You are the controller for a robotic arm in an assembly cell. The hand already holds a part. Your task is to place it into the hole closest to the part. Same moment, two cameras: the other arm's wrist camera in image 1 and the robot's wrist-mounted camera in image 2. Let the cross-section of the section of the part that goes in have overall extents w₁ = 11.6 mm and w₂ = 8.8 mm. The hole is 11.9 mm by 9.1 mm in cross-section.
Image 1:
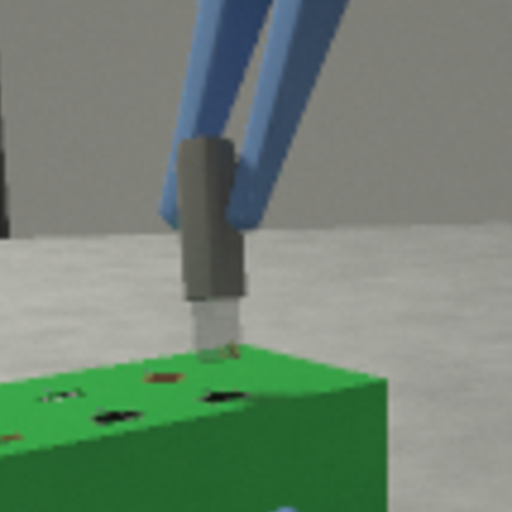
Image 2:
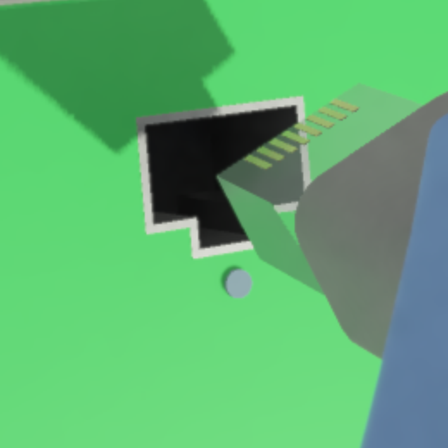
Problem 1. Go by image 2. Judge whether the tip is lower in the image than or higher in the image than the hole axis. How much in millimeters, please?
0.1 mm higher
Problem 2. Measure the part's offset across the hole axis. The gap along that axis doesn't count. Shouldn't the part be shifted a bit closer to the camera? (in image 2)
Yes
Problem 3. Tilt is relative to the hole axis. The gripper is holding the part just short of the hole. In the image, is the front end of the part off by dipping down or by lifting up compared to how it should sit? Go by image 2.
up
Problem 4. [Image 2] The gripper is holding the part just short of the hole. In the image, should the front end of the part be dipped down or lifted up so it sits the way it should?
down
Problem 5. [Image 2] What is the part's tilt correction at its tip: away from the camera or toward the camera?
The tip needs 2° toward the camera.
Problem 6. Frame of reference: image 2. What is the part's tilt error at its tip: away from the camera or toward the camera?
The tip is off by 2° away from the camera.
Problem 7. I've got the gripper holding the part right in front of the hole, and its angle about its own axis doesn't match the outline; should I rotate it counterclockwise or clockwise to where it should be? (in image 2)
Rotate it 26° clockwise.
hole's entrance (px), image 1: [225, 397]
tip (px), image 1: [219, 359]
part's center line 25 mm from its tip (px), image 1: [213, 259]
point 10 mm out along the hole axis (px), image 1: [223, 358]
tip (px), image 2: [308, 169]
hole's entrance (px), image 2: [226, 163]
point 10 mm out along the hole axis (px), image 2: [292, 169]
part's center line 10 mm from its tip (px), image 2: [376, 199]
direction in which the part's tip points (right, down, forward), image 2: [-0.48, -0.08, 0.87]
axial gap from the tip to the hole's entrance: 9.9 mm
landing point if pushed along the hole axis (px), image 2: [241, 163]
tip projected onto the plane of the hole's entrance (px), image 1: [220, 397]
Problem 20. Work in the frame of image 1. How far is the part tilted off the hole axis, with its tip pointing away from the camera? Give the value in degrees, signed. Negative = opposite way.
-9
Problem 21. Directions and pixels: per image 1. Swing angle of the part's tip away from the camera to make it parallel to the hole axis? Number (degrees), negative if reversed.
9
